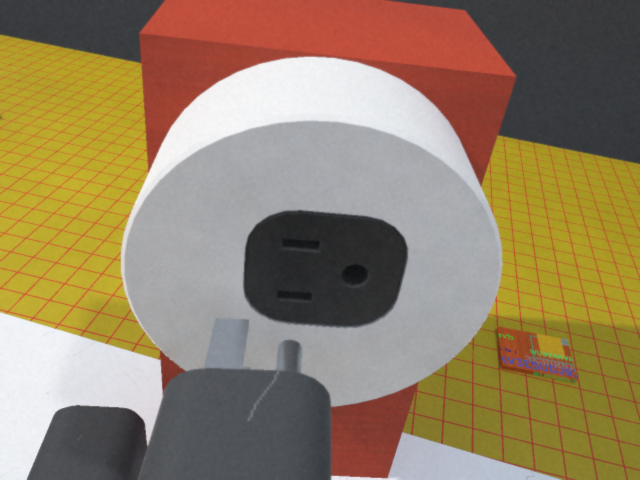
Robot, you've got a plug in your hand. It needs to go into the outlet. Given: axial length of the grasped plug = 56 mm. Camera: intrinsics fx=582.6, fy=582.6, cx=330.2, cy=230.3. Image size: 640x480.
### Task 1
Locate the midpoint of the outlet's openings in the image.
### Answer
(324, 273)

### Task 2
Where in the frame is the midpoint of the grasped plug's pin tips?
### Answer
(260, 345)

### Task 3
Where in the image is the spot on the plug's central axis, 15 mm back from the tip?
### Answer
(251, 406)

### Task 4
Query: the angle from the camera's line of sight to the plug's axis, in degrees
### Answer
45°

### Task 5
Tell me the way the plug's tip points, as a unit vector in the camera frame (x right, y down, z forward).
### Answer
[0.00, -0.55, 0.84]

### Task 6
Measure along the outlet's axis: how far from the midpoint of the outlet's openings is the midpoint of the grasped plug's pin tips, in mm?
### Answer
5 mm

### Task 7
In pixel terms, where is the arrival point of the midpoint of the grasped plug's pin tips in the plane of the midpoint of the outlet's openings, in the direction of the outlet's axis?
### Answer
(262, 326)

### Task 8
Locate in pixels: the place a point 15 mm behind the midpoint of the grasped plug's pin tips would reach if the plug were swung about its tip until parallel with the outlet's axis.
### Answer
(254, 409)

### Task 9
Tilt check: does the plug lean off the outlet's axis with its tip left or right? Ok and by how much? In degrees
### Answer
right, 1°

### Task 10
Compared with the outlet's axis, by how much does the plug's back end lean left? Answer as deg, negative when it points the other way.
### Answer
+1

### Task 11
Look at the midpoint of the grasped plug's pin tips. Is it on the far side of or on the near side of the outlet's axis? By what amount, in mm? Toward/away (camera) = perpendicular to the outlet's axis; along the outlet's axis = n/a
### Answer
far side, 15 mm

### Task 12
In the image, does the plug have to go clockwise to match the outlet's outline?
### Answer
Yes.

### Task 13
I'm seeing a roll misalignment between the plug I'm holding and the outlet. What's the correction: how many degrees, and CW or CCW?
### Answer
4° CW

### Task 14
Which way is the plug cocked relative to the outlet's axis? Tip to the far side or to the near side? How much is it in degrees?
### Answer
far side, 2°

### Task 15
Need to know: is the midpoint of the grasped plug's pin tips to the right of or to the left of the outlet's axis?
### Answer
left

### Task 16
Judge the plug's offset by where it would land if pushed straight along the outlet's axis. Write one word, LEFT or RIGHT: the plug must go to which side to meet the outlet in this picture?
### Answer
RIGHT
